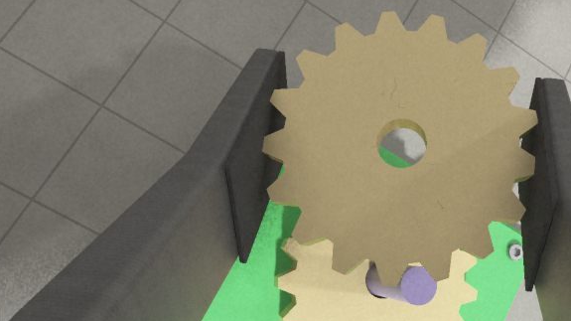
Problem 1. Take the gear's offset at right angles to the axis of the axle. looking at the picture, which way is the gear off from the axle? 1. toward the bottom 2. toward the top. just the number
2
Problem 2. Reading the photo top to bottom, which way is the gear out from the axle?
Toward the top
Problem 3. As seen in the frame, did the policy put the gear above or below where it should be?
Above
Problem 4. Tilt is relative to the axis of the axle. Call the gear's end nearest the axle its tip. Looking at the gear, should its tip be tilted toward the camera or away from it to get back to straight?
toward
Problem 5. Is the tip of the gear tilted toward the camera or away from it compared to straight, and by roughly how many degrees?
Away from the camera, 18°
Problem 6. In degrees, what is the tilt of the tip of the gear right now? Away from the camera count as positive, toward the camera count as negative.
+18°
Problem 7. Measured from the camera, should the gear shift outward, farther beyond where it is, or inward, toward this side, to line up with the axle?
Outward
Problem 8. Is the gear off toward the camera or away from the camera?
toward the camera
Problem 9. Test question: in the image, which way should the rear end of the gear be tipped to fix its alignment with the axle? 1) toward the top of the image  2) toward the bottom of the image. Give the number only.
2
